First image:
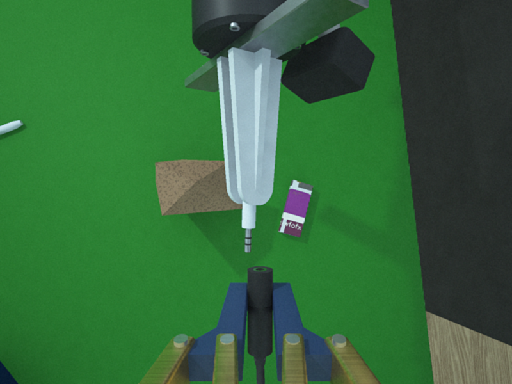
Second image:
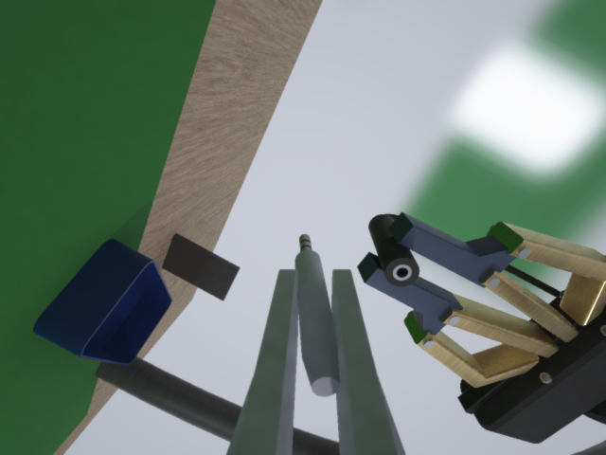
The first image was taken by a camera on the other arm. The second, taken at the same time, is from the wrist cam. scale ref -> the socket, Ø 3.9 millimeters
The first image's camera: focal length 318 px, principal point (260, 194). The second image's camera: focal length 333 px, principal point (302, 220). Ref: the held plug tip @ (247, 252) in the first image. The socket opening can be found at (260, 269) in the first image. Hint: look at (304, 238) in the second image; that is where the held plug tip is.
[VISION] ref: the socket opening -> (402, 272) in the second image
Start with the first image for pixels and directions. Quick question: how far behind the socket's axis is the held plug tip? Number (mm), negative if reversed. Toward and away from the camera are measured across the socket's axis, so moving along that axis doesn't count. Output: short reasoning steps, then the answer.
The first image: tip at (247, 252), socket at (260, 269)
The second image: tip at (304, 238), socket at (402, 272)
Let g be the gap along the axis, d the offset away from the first image's camera, and s the offset to the right in the first image
s ≈ -6.0 mm
In the first image it looks 9.3 mm out along the axis: 0.96 g + 0.27 d + 0.01 s = 9.3
In the second image it looks -20.7 mm out along the axis: 0.58 g - 0.69 d - 0.44 s = -20.7
Solving: g = 0.2 mm, d = 34.0 mm
Answer: 34.0
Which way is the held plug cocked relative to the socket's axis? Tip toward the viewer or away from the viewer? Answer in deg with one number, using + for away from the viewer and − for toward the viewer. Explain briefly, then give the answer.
If it were straight, the held plug would be seen about 78° from end-on
It's seen about 73° from end-on
Its tail end leans 78 - 73 = 5° toward the viewer, so its tip points away from the viewer
Answer: 5
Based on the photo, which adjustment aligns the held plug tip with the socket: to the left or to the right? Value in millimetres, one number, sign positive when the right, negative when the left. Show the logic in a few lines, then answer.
Tip at (247, 252), socket at (260, 269)
Gap along the axis ≈ 0.3 mm
Pushed straight in, it lands at (247, 252)
Its miss has a component of 12.1 px to the left
Scale that way ≈ 2.01 px/mm
Offset = 12.1 / 2.01 = 6.0 mm
Answer: 6.0
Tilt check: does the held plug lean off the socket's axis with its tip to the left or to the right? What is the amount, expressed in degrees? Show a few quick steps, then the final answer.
Tip at (247, 252)
20 mm back along its center line: (248, 216)
If it were straight, that would be at (247, 215)
The difference has a component of 1.3 px to the right
At about 1.84 px/mm, that's 1.3 / 1.84 = 0.7 mm
Its tail end leans asin(0.7 / 20) = 2° that way, so its tip points to the left
Answer: left, 2°
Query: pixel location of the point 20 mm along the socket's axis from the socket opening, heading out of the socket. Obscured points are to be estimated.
(260, 224)
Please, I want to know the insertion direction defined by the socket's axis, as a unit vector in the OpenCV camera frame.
[0.00, 1.00, 0.04]
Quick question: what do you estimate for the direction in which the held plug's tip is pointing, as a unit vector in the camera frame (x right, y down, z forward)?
[-0.04, 0.99, 0.12]
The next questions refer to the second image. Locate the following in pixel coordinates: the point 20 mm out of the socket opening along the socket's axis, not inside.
(419, 312)
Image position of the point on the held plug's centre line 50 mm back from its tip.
(322, 365)
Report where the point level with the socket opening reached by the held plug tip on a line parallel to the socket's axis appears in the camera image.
(304, 237)
